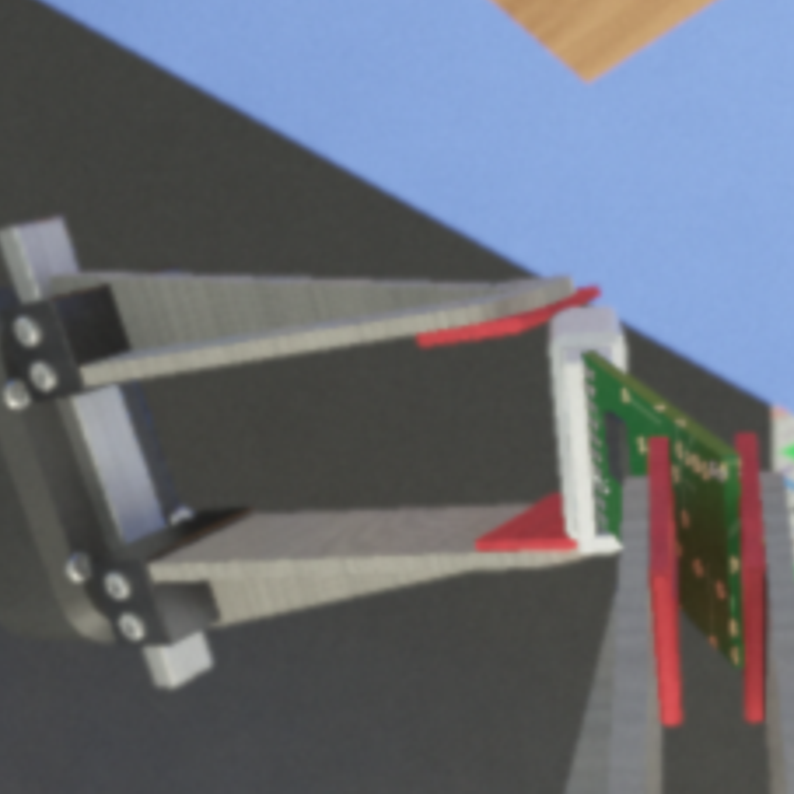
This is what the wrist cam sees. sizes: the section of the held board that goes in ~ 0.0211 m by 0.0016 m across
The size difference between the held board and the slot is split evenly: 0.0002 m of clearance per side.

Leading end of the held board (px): x=595, y=436

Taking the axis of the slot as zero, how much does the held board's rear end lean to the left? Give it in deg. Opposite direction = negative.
-16.1
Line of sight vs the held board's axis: 24.6°
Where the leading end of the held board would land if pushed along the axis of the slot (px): x=592, y=407

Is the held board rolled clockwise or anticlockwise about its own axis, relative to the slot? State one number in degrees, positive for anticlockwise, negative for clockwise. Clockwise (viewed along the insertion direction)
1.1

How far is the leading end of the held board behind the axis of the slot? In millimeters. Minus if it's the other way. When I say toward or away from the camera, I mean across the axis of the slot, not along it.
-7.0

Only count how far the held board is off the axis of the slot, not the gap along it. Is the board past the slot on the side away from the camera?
No
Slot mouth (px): x=596, y=459
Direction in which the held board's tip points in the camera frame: [-0.32, -0.33, 0.89]
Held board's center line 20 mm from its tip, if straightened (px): x=602, y=497
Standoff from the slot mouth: 11.7 mm
